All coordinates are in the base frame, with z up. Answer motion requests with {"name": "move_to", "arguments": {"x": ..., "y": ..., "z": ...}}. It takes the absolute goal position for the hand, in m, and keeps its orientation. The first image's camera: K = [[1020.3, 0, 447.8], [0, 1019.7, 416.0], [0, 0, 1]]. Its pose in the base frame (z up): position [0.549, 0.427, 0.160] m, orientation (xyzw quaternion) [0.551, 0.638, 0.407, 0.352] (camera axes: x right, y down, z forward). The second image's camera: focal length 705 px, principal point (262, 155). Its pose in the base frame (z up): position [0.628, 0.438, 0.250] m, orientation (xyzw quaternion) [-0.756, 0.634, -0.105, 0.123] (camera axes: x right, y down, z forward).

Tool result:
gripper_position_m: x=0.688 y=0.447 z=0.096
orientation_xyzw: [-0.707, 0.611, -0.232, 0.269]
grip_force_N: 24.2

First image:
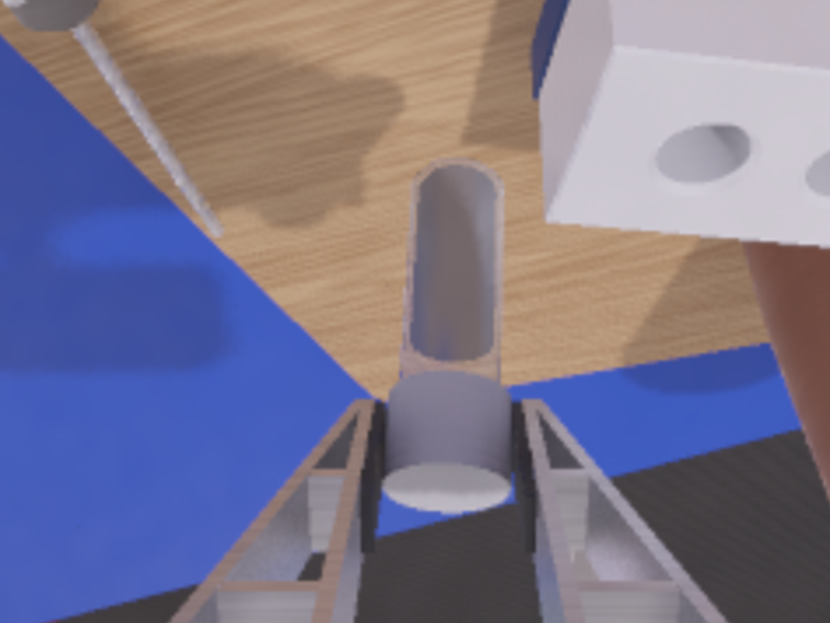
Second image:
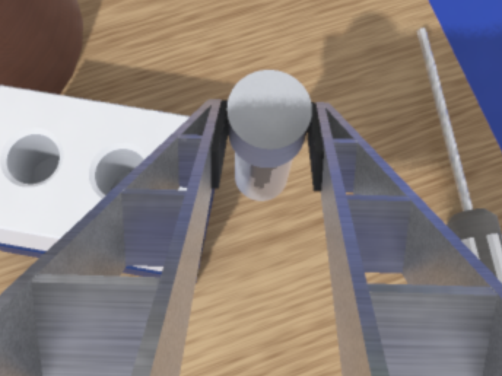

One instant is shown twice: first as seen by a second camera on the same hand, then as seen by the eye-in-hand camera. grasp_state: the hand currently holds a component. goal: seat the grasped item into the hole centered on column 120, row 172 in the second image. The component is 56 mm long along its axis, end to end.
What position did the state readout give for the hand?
x=0.688 y=0.447 z=0.096
